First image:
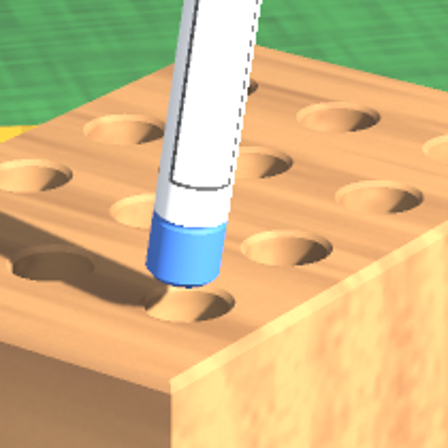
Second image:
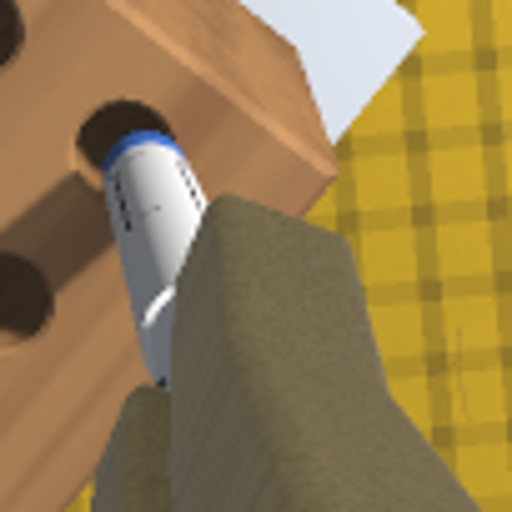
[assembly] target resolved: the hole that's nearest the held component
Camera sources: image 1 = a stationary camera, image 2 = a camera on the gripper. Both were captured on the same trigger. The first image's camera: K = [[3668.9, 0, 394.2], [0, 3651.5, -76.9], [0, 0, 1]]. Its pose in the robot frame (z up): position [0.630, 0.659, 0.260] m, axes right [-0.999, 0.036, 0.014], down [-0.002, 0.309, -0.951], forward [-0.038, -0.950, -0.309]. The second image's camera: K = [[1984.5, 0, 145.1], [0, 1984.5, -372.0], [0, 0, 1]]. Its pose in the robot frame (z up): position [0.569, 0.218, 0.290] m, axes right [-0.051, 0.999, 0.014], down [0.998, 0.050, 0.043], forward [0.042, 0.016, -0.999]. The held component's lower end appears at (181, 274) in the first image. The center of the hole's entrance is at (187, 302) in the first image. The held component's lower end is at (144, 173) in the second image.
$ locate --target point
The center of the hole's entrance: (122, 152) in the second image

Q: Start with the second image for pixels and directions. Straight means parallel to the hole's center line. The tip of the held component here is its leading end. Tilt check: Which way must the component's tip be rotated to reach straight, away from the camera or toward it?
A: The tip must be rotated 8° toward the camera.
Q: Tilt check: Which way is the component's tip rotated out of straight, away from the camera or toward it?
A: The tip is rotated 8° away from the camera.
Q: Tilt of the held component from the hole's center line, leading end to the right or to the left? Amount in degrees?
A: left, 3°
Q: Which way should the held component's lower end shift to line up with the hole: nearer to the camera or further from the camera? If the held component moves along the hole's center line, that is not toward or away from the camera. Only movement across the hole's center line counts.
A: nearer
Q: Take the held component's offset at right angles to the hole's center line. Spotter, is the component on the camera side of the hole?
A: No
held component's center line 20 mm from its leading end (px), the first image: (202, 133)
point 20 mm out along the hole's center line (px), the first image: (186, 159)
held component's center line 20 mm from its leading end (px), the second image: (157, 209)
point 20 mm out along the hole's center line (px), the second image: (123, 211)
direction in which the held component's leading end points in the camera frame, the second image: [-0.06, 0.09, 0.99]
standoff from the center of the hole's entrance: 5 mm
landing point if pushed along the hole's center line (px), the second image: (144, 159)
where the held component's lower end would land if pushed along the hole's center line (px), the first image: (181, 310)
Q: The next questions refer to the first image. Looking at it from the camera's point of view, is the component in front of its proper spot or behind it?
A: front
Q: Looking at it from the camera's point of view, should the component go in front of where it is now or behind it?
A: behind
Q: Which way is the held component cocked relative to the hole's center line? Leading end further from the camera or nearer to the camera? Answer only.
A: further
